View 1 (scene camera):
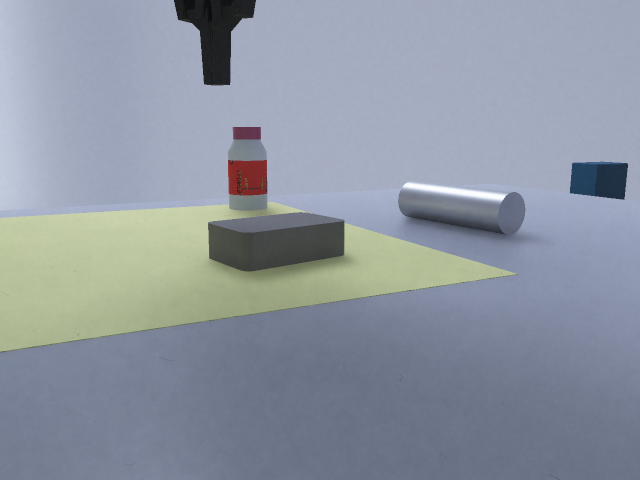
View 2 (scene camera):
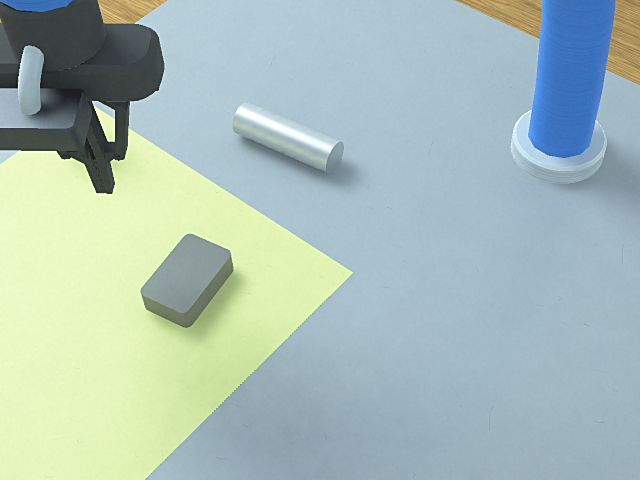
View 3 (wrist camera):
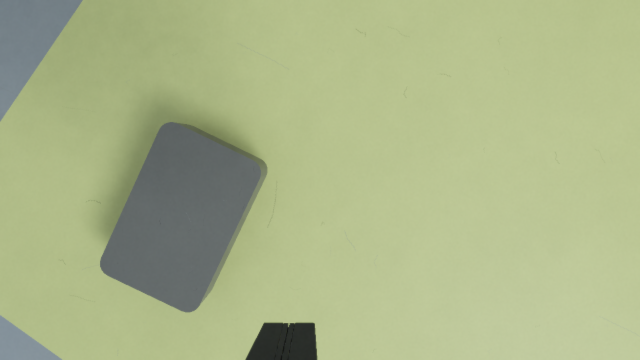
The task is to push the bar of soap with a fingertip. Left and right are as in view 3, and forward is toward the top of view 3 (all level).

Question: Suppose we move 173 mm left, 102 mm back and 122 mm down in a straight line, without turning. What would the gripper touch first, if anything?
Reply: The table
